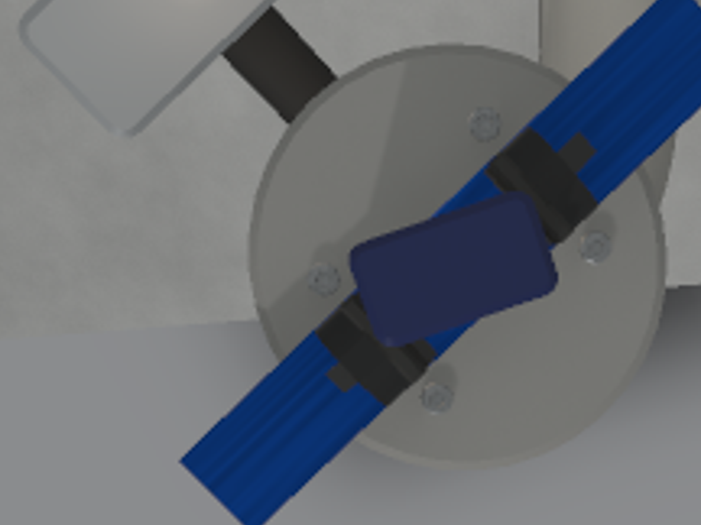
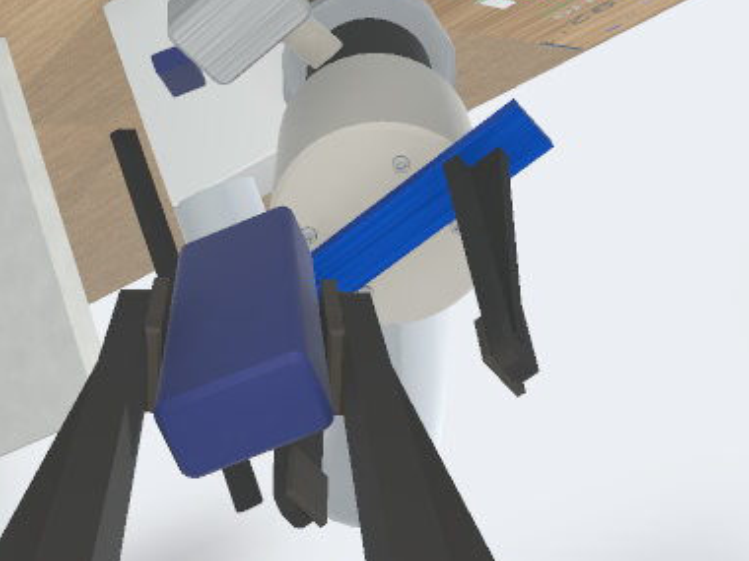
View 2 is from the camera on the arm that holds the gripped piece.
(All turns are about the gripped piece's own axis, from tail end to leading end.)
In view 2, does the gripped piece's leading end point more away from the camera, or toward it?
away
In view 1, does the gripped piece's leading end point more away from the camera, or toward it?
toward
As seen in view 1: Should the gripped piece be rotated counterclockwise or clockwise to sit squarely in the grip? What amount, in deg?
counterclockwise, 24 degrees
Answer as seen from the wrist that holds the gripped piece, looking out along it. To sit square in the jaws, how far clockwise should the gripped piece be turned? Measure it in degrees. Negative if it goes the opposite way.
24
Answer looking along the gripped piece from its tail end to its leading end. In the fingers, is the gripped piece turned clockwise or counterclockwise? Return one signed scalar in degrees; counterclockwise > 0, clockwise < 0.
24
